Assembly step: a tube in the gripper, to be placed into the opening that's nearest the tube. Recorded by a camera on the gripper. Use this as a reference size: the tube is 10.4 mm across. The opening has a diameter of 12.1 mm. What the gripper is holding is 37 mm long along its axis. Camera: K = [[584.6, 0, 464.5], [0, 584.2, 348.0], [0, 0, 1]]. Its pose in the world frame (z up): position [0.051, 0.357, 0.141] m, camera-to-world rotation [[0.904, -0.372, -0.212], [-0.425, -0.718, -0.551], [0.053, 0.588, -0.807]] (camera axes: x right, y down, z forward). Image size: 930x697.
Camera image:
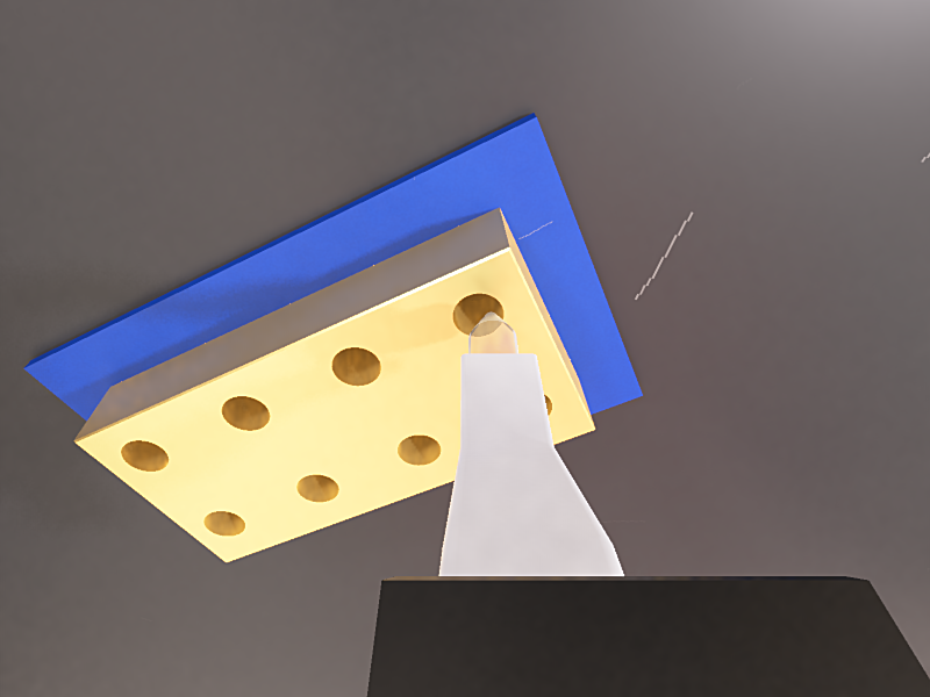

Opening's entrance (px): (478, 315)
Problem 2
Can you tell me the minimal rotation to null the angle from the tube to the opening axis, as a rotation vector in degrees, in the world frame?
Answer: [1, 3, 0]
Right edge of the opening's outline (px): (503, 311)
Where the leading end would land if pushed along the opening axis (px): (489, 309)
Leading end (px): (491, 316)
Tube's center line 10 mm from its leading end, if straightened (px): (495, 342)
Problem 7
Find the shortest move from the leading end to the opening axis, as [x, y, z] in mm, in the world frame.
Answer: [-3.1, -0.3, 0.0]
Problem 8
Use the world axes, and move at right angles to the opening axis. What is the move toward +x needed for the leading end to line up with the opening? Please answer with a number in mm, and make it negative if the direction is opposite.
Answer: -3
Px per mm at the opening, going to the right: 4.3
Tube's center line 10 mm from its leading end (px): (492, 342)
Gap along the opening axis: 3 mm
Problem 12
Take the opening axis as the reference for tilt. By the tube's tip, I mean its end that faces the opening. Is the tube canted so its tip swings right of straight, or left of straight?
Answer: Right
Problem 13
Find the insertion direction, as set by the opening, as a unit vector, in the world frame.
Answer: [0.00, 0.00, -1.00]
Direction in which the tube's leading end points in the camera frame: [0.00, -0.59, 0.81]
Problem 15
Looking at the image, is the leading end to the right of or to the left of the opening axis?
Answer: Right
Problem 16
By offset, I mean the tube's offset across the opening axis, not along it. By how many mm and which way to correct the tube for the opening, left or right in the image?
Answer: 3 mm left
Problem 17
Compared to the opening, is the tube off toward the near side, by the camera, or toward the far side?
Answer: Toward the near side, 1 mm.
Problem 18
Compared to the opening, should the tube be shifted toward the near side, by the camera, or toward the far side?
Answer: Toward the far side, 1 mm.
